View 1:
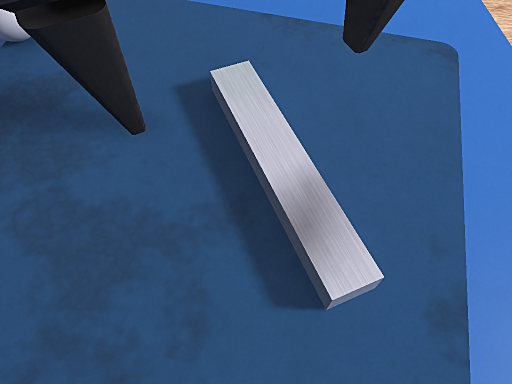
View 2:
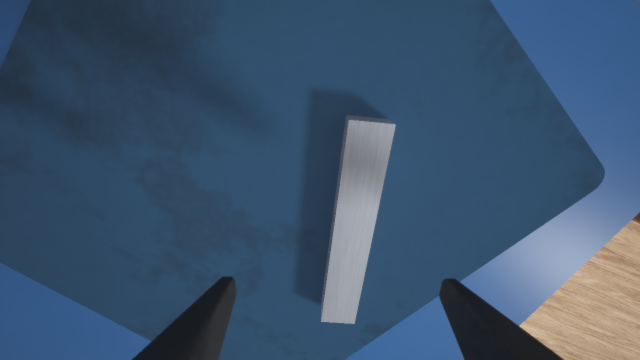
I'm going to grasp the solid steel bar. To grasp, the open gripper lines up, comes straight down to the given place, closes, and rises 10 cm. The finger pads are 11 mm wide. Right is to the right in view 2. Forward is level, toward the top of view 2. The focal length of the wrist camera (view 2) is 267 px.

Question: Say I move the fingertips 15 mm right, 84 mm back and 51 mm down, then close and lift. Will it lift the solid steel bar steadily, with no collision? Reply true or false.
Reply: false
